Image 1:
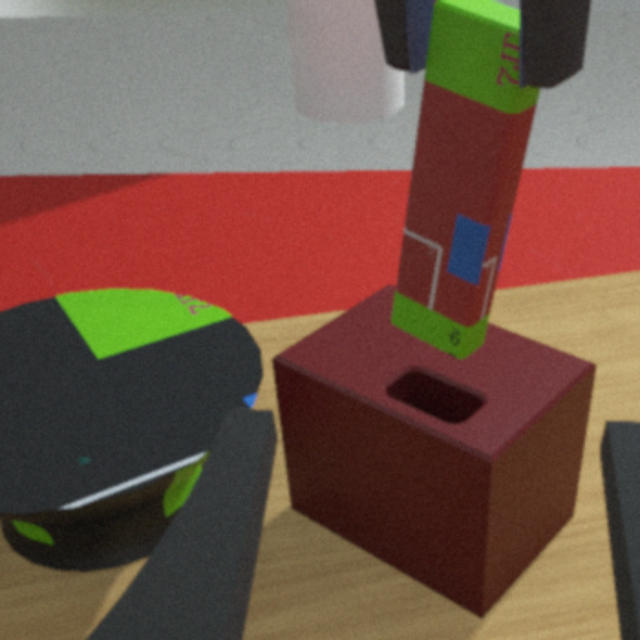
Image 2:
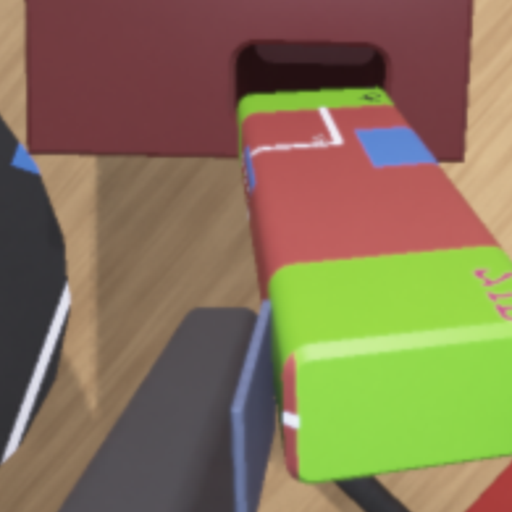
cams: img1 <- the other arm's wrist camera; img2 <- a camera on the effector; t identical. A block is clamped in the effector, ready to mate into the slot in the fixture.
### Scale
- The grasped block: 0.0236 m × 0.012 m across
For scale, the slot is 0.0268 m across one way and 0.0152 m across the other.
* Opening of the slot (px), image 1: (434, 393)
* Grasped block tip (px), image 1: (436, 333)
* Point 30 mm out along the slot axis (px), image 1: (435, 299)
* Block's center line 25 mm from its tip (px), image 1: (451, 251)
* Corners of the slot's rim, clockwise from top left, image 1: (379, 389), (412, 364), (489, 397), (457, 425)
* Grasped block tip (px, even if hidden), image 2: (313, 127)
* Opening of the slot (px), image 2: (310, 88)
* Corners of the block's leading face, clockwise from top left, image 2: (243, 99), (381, 91), (381, 153), (244, 163)
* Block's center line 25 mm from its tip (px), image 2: (335, 178)
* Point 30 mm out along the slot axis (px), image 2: (304, 143)
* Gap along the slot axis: 20 mm
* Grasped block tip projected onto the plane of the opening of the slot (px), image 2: (316, 91)
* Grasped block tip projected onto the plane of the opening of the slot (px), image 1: (436, 395)

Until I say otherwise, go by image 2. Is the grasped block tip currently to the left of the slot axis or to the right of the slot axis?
Right

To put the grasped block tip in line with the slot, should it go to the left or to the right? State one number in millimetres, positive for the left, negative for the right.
1

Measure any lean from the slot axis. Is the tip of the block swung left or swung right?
It's swung left.

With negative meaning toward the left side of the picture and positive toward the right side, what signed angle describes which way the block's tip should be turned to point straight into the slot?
+8°

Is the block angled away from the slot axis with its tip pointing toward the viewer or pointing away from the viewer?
Away

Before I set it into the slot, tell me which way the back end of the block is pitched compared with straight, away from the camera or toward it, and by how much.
Toward the camera by 3°

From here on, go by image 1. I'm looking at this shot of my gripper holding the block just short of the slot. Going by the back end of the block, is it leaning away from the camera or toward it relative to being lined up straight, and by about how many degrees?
Toward the camera, 3°
